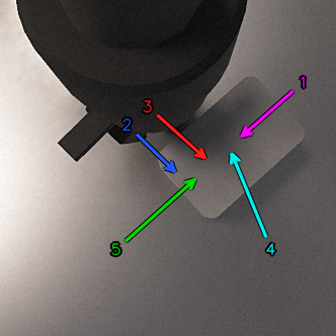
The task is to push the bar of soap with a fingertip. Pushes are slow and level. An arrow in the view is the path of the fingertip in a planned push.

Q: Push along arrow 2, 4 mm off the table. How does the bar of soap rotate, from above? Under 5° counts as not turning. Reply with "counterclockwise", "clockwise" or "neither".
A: counterclockwise
